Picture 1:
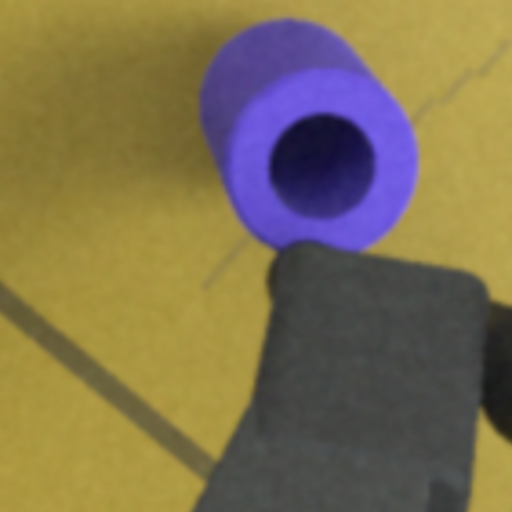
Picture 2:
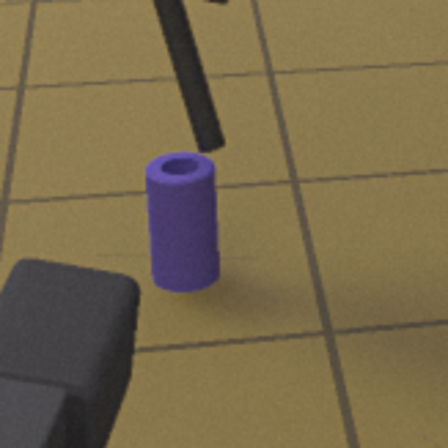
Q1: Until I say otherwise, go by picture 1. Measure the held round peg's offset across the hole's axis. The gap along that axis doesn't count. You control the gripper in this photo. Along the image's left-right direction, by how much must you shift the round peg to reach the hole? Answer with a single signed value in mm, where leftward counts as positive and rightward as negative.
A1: -1.3 mm
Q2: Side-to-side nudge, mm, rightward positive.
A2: 1.3 mm
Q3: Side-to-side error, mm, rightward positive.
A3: -1.3 mm
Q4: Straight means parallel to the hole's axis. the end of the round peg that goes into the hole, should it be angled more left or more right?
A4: right
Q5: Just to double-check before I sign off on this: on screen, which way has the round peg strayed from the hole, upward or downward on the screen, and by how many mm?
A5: Downward, 6.4 mm
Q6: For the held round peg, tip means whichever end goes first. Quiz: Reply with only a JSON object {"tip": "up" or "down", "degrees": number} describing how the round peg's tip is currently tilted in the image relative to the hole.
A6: {"tip": "down", "degrees": 6}
